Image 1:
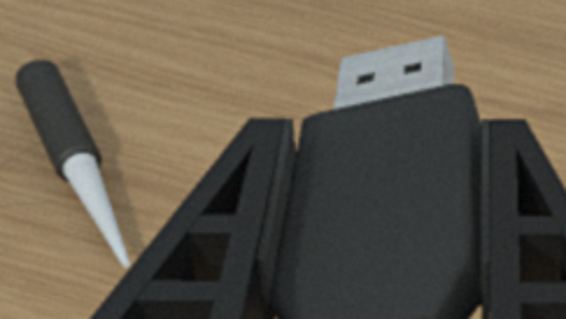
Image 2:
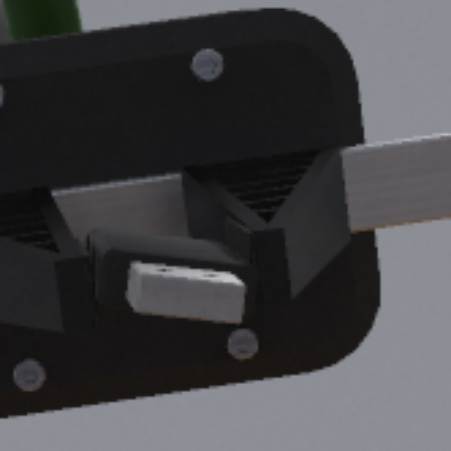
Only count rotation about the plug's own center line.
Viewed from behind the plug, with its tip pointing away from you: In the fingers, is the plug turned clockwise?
no
